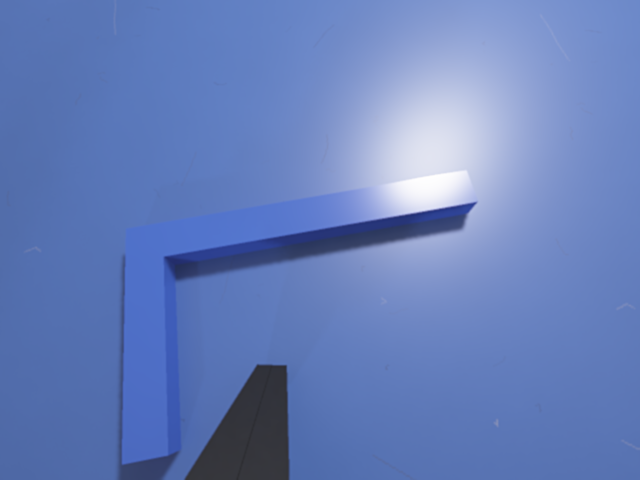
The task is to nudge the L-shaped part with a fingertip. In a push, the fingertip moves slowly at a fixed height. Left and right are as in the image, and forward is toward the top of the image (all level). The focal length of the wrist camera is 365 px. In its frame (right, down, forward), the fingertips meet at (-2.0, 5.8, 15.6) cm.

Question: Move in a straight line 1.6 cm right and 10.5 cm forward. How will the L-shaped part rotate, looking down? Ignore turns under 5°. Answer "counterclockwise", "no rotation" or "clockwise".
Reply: counterclockwise
